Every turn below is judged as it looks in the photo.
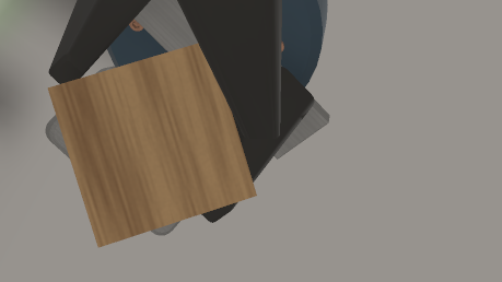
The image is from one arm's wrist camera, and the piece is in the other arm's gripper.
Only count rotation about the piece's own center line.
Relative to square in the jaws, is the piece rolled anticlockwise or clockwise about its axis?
Clockwise

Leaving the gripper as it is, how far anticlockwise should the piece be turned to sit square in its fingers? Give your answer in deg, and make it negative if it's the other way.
29
